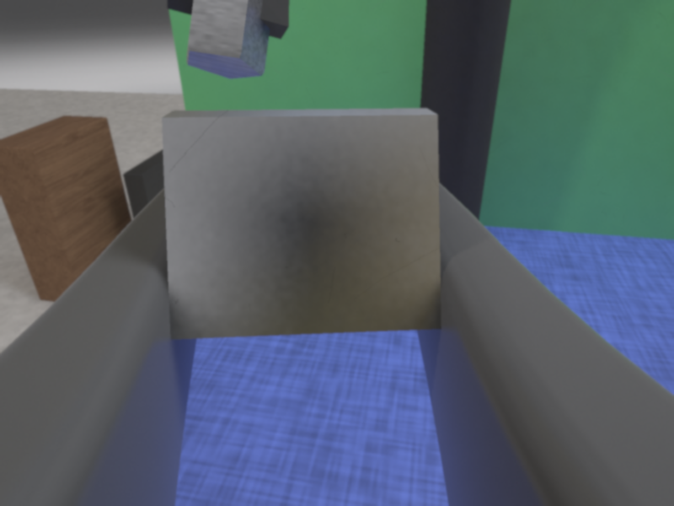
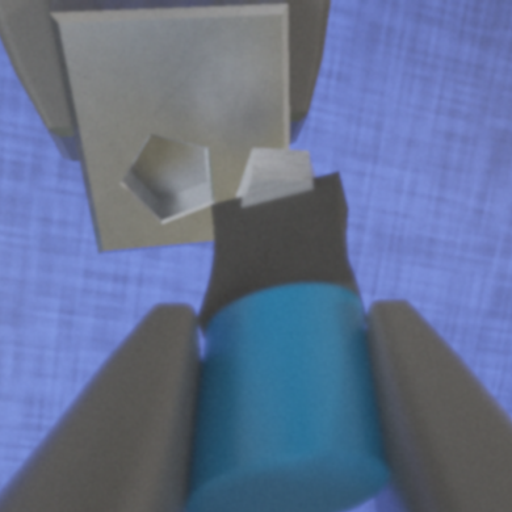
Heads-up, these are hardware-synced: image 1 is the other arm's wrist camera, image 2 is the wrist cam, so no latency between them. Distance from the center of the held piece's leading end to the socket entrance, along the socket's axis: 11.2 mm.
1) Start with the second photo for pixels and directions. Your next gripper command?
Tilt the held piece's rear end 9.2° right and 2.3° to the far side, pivoting on its tip. Twist it 15.1° clockwise, as seen from its rear end. Shift the held piece 14.9 mm left and 0.8 mm to the far side. Then guide it straight in.
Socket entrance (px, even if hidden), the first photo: (320, 144)
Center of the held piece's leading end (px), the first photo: (222, 66)
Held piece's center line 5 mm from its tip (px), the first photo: (226, 32)
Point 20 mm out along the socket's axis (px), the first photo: (316, 17)
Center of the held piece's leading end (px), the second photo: (279, 183)
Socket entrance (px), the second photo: (171, 179)
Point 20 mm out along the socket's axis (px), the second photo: (182, 246)
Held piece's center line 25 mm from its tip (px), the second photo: (282, 279)
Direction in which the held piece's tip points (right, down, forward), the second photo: [-0.06, -0.65, 0.76]
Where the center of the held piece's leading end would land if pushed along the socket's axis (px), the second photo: (266, 150)
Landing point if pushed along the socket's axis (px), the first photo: (224, 141)
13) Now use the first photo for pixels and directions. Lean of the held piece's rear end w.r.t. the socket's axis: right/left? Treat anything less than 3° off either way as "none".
Right
